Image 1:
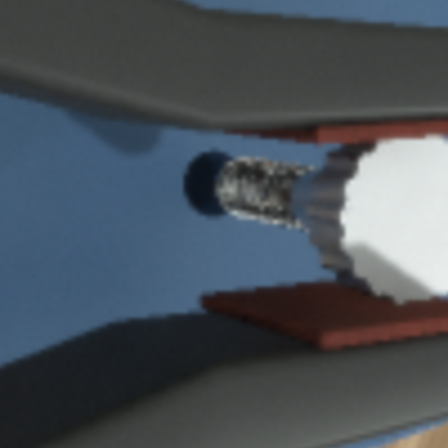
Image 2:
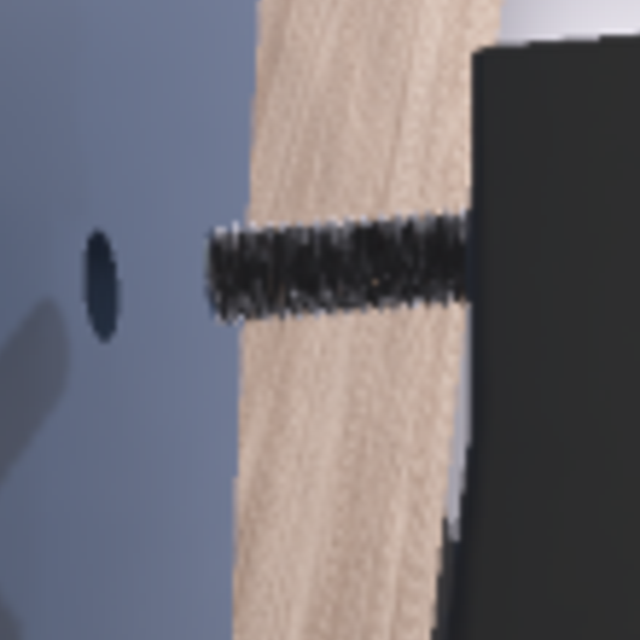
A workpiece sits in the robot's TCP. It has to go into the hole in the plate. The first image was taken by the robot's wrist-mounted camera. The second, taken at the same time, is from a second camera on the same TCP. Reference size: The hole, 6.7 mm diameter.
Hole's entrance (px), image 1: (213, 184)
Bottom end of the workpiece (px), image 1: (242, 186)
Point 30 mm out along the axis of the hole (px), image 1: (353, 200)
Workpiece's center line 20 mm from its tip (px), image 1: (344, 204)
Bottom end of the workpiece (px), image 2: (214, 276)
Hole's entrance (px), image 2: (101, 286)
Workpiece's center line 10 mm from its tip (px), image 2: (382, 263)
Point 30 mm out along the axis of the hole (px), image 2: (602, 249)
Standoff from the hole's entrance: 7.1 mm
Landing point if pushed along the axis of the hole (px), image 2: (101, 285)
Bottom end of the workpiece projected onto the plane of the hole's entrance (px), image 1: (213, 183)
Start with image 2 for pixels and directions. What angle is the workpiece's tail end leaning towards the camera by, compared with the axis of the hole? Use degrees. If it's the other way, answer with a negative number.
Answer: -3
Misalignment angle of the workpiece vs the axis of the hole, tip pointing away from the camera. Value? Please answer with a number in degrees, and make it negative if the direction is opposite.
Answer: -3
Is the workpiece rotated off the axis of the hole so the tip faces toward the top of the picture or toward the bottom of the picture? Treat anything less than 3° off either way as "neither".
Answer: neither
